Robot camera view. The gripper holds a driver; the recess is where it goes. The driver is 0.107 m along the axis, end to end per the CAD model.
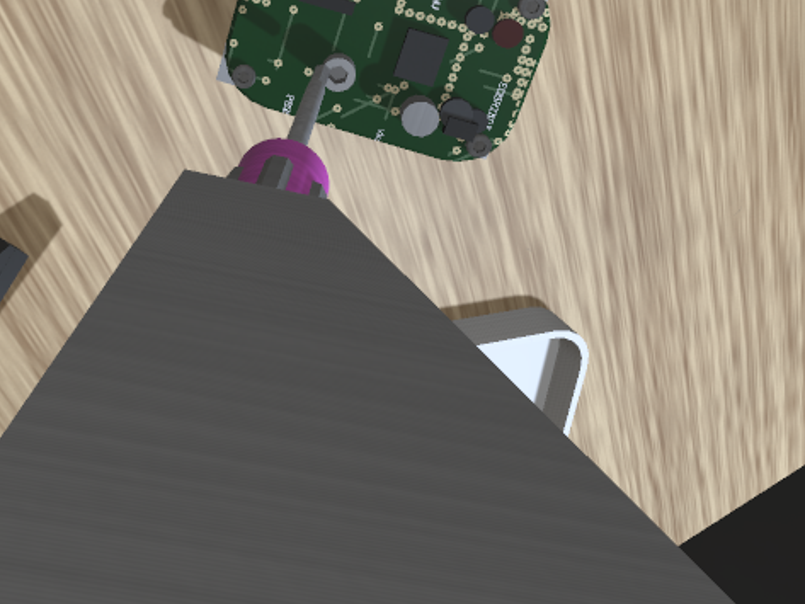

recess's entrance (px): (338, 75)
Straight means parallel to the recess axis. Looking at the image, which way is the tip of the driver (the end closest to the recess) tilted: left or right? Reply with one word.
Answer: right
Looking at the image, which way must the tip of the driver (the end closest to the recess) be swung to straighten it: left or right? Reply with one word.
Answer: left
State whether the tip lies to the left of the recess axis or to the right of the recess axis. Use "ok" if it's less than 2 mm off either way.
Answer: left
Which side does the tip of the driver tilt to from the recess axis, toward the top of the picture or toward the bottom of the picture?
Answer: up
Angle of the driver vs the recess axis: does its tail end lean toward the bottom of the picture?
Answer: yes
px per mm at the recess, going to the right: 5.2
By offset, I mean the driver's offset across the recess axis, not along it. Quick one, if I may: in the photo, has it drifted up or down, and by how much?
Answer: Up, 0.8 mm
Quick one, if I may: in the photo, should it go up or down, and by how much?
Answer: Down, 0.8 mm
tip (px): (322, 71)
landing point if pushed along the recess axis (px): (322, 70)
